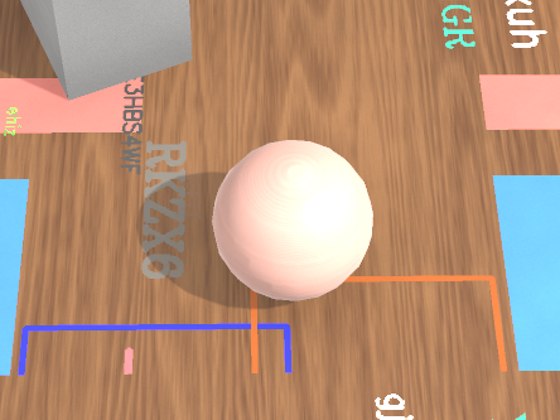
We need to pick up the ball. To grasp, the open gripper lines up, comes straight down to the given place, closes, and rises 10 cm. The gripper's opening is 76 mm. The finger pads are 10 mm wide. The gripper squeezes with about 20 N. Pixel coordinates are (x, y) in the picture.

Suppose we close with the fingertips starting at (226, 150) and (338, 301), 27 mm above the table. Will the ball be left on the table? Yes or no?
No
